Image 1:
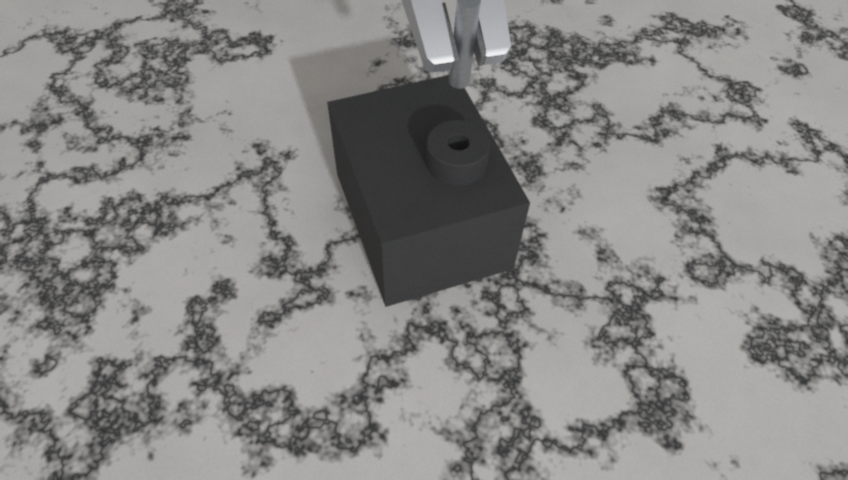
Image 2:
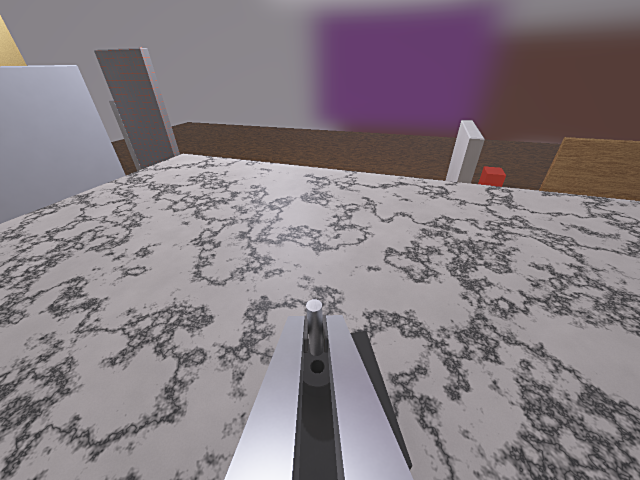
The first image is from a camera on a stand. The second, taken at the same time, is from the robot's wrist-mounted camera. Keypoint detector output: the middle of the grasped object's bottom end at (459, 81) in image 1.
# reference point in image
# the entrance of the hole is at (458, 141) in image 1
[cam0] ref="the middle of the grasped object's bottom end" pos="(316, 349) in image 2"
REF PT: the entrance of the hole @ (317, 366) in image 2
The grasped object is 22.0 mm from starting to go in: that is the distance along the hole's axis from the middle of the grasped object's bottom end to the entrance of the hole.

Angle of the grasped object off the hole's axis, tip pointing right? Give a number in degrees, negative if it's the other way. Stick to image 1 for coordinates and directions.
-1.6
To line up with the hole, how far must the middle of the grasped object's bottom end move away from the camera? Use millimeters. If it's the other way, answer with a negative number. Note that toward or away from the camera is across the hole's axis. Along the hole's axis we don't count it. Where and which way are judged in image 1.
-4.4
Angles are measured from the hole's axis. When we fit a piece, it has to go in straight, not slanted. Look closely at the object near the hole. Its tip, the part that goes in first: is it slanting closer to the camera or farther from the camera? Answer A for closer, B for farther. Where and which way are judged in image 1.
B
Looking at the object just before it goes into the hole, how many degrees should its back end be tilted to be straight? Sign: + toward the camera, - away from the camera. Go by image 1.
-1.9°
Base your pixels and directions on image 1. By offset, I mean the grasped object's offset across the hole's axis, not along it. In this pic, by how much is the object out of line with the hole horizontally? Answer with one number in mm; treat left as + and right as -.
+1.4 mm
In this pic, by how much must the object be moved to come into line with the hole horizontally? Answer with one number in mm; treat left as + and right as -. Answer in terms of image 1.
-1.4 mm
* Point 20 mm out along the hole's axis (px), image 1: (462, 95)
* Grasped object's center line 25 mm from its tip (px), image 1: (467, 12)
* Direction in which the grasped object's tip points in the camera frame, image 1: [-0.04, 0.55, 0.84]
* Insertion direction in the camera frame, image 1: [-0.02, 0.58, 0.82]
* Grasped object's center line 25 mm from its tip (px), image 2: (314, 311)
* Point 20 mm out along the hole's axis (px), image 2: (316, 343)
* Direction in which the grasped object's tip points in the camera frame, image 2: [0.04, 0.85, 0.52]
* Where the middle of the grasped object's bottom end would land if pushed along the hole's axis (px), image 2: (317, 375)
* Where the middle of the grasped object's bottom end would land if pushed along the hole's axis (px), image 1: (455, 132)
